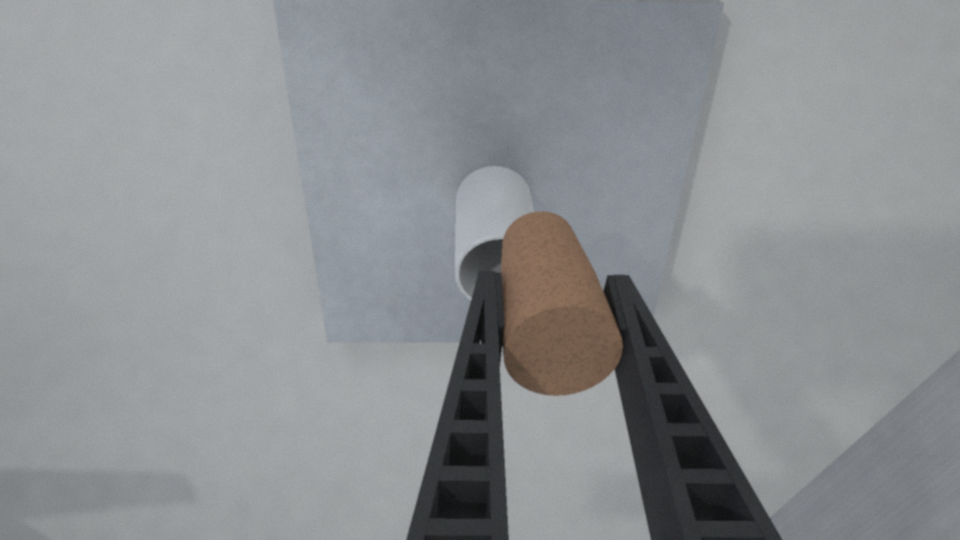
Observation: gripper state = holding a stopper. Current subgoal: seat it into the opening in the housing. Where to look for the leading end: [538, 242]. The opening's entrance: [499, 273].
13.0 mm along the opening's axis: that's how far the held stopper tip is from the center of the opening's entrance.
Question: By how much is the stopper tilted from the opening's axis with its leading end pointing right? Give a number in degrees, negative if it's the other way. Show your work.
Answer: Leading end at [538, 242]
30 mm back along its center line: [554, 314]
If it were straight, that would be at [551, 314]
The difference has a component of 2.5 px right
At about 4.5 px/mm, that's 2.5 / 4.5 = 0.6 mm
Its rear end leans asin(0.6 / 30) = 1° that way, so its leading end points left
So: -1
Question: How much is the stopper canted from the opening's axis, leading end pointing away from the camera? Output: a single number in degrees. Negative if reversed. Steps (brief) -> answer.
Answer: Leading end at [538, 242]
30 mm back along its center line: [554, 314]
If it were straight, that would be at [551, 314]
The difference has a component of 0.4 px away from the camera
At about 3.48 px/mm, that's 0.4 / 3.48 = 0.1 mm
Its rear end leans asin(0.1 / 30) = 0° that way
So: 0
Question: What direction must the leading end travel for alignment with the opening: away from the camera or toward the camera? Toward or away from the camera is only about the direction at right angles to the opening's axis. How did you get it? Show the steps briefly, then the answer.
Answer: Leading end at [538, 242], opening at [499, 273]
Gap along the axis ≈ 13.0 mm
Pushed straight in, it lands at [533, 217]
Its miss has a component of 50.9 px toward the camera
Scale that way ≈ 2.92 px/mm
Offset = 50.9 / 2.92 = 17.4 mm
So: away
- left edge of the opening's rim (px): [459, 279]
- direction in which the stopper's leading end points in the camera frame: [-0.04, -0.57, 0.82]
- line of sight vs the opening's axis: 35°
